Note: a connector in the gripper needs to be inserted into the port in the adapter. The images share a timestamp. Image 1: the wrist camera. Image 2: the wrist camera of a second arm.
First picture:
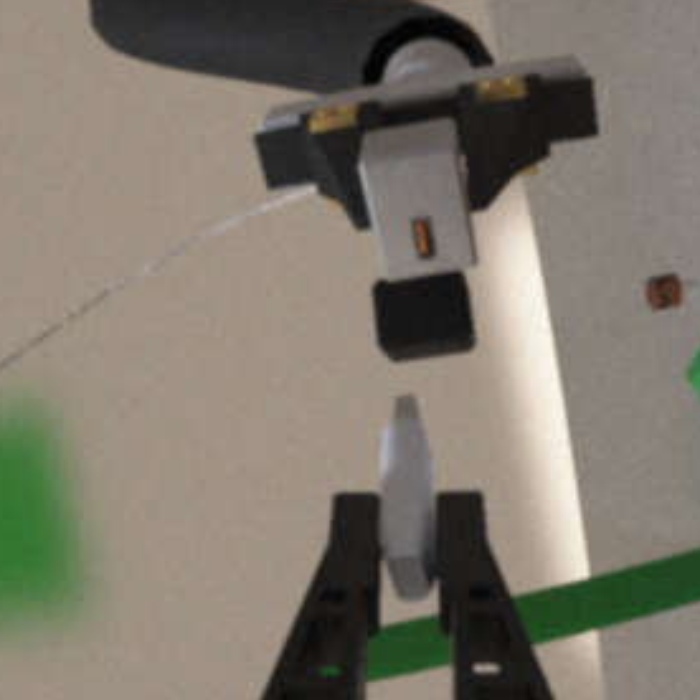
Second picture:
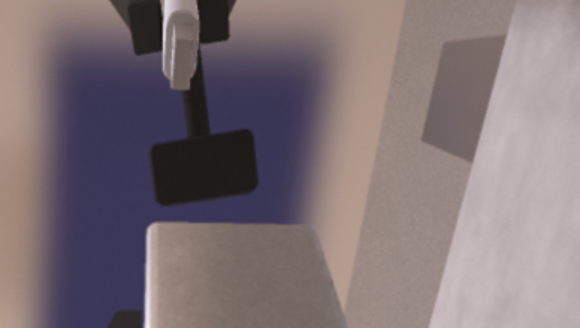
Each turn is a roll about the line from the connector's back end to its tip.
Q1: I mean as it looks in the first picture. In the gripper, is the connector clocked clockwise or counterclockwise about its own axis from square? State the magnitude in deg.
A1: 10.9° counterclockwise
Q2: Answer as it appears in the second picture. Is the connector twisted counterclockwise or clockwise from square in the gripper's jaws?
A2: Clockwise
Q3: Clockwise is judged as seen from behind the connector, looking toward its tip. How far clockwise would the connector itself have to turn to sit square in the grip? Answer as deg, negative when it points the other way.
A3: 10.9
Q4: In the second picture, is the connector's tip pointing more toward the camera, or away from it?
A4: Toward
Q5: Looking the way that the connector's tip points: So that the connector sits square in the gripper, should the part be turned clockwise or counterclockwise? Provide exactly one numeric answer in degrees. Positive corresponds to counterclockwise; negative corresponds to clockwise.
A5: -10.9
